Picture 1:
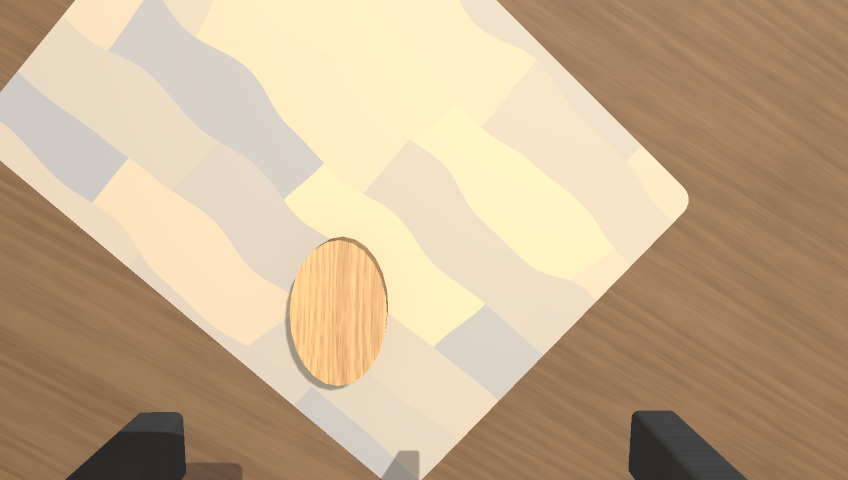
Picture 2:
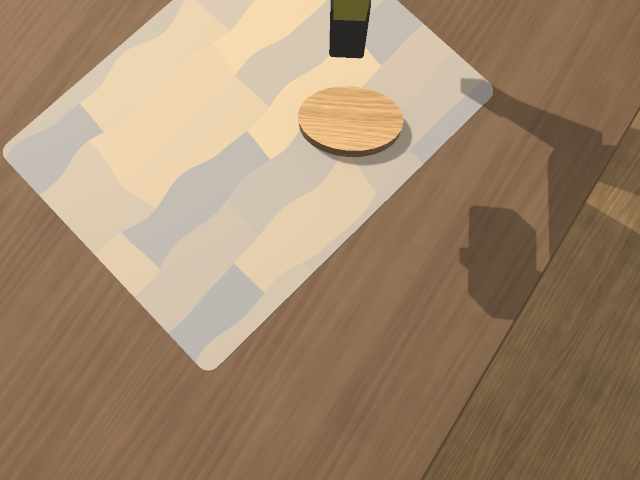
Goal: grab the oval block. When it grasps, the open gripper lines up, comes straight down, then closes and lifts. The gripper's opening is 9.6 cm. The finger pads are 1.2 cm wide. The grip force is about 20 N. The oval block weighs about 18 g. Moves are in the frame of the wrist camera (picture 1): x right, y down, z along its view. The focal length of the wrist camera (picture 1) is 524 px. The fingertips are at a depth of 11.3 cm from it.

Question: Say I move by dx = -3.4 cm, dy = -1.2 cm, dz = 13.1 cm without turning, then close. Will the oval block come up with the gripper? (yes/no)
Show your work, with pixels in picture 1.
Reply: Open fingertips: [240, 308] and [447, 309]
Their height above the table: 0.7 cm
Way in: clear.
The fingers overlap it by 0.6 cm from their tips.
Width at the pads: 4.4 cm
Once gripped, the pads press on it head-on.
Weight: about 18 g
Center of mass: [340, 310], 0.1 cm horizontally from the middle of where it's gripped
The pads can hold that.
Answer: yes
